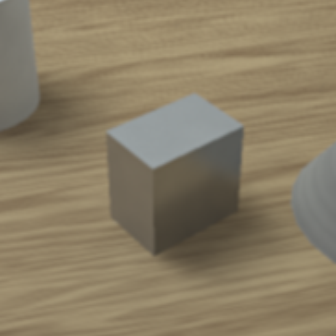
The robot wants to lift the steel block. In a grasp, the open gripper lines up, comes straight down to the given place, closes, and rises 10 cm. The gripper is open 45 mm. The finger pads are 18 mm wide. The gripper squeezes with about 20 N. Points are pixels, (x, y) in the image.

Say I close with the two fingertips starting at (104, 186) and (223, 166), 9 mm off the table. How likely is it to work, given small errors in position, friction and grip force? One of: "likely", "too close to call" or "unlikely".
too close to call
